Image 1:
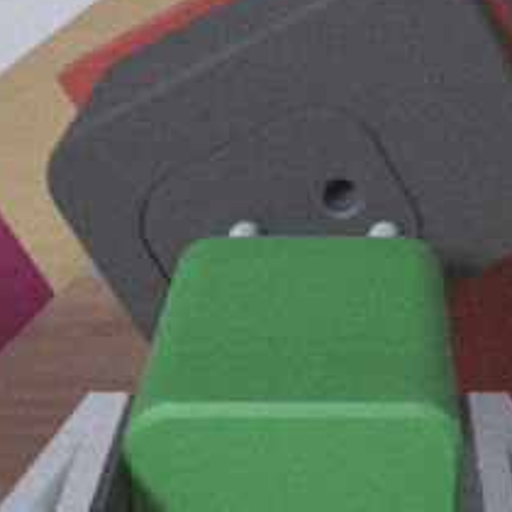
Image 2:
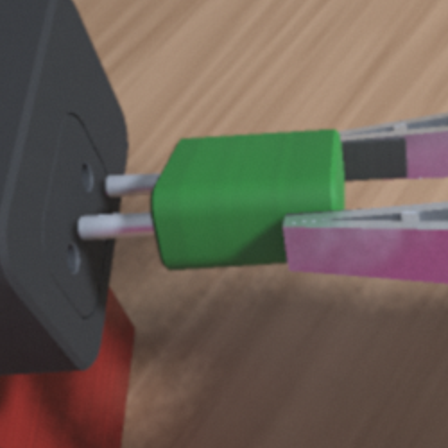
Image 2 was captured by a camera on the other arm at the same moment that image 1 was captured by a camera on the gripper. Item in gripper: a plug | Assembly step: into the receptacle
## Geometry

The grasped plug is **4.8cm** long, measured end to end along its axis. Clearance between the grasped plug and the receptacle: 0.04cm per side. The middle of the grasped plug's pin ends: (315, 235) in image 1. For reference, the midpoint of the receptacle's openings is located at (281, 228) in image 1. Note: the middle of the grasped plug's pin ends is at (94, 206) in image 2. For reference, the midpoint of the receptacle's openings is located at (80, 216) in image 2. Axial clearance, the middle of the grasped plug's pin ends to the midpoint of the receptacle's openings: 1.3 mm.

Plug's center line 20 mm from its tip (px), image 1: (308, 318)
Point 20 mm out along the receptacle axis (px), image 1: (268, 309)
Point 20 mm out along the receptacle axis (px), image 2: (185, 209)
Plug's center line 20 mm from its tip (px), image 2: (196, 200)
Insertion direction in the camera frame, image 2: [-1.00, 0.06, 0.00]
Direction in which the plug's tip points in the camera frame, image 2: [-1.00, 0.06, 0.00]
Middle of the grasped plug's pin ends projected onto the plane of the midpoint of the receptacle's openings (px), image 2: (88, 207)
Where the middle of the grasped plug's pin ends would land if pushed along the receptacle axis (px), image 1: (315, 230)

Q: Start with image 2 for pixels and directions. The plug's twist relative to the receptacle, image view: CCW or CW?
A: CW

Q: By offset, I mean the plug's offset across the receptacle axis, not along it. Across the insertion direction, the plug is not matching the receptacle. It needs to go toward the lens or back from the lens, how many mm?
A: Toward the lens, 4.5 mm.
